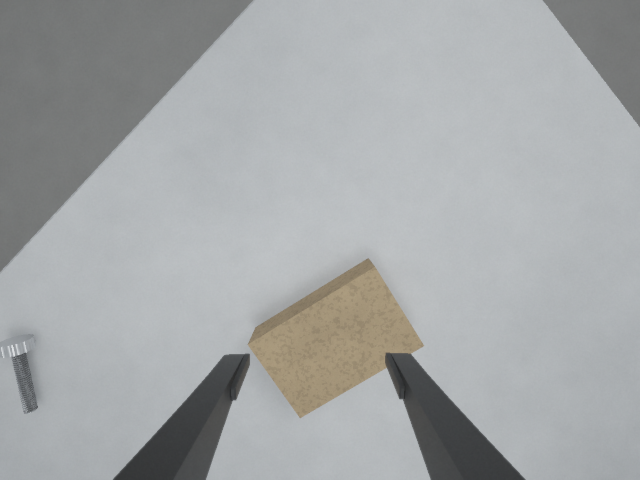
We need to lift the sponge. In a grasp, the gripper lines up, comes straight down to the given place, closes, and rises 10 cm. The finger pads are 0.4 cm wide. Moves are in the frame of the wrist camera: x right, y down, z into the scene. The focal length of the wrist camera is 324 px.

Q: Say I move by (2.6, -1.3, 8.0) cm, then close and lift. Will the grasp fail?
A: Yes.
